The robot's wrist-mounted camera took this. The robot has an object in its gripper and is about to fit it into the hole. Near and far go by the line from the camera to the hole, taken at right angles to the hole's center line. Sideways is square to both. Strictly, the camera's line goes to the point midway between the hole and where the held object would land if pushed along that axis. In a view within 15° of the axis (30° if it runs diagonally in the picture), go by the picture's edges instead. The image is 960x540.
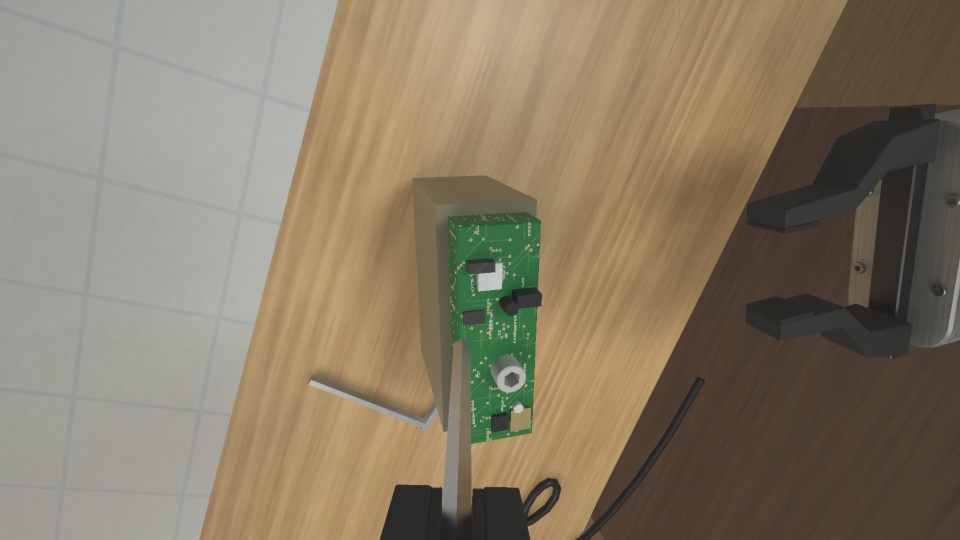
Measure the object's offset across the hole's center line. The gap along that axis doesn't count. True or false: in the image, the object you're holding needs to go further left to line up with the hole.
False

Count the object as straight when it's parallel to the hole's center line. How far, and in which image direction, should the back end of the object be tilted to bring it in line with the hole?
12.1° to the right

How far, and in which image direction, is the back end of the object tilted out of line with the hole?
12.1° to the left

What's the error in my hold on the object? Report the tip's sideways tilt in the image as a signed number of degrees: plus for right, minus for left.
12.1°

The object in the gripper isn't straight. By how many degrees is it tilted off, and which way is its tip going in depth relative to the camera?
5.7°, tip away from the camera

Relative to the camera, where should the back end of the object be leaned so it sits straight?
Away from the camera

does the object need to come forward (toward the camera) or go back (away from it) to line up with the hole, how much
back, 28 mm

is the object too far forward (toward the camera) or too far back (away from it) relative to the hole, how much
too far forward, 28 mm
